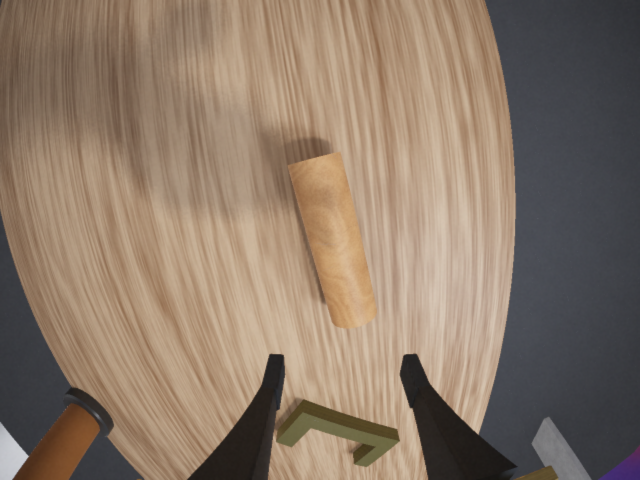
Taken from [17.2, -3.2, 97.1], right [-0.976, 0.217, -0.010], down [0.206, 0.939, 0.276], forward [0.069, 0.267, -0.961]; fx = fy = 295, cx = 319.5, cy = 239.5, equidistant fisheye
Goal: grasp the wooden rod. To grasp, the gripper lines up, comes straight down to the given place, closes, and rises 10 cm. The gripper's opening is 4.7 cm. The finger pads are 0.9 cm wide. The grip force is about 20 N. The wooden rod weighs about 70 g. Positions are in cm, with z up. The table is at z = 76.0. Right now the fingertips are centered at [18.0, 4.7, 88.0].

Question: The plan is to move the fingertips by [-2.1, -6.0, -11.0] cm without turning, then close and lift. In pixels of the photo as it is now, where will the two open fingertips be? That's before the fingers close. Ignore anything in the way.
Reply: [312, 178] and [380, 181]

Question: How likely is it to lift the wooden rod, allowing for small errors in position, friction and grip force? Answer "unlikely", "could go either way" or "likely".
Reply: unlikely

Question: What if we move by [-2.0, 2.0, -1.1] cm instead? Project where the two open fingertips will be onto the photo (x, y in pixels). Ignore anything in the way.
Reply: [342, 376] and [439, 371]

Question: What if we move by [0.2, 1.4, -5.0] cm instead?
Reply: [298, 327] and [380, 327]

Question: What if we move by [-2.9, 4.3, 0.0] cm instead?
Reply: [370, 419] and [461, 410]

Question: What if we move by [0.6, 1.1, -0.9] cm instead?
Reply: [282, 371] and [386, 371]

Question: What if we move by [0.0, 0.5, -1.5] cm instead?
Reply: [291, 352] and [394, 352]

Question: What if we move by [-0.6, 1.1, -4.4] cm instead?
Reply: [310, 326] and [395, 326]

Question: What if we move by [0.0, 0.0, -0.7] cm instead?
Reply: [286, 354] and [397, 354]

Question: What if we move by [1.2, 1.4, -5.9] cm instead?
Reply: [282, 322] and [360, 323]
